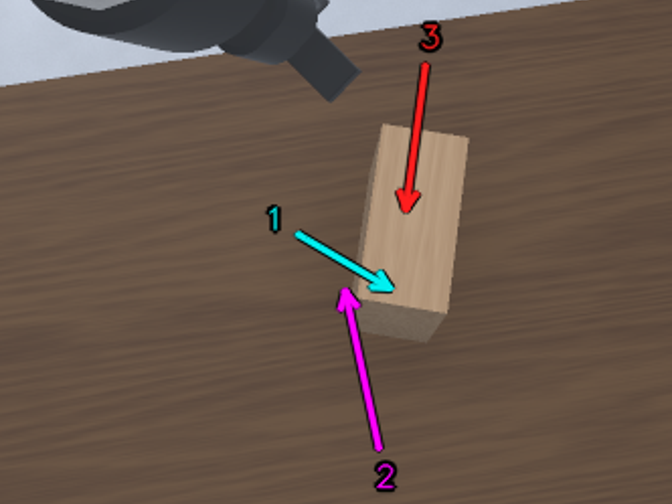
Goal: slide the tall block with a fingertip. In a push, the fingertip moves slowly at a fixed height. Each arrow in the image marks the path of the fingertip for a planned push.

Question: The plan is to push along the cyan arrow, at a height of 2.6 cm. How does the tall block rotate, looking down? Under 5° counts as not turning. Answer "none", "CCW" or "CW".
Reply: CCW

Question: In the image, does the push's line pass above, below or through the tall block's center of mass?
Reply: Below it

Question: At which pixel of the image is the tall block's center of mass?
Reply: [405, 237]

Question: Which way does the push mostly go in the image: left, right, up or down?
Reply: right

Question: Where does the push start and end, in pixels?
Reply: From [298, 234] to [389, 288]
